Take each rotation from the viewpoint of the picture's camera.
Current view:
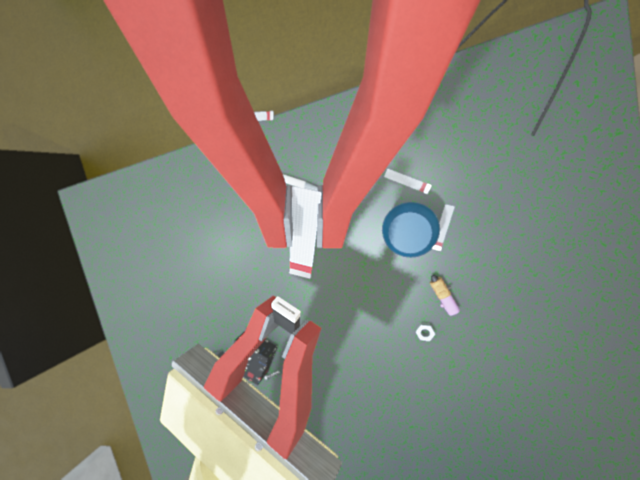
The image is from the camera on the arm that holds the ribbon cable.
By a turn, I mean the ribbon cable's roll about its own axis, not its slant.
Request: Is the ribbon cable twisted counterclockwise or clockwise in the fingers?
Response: Clockwise
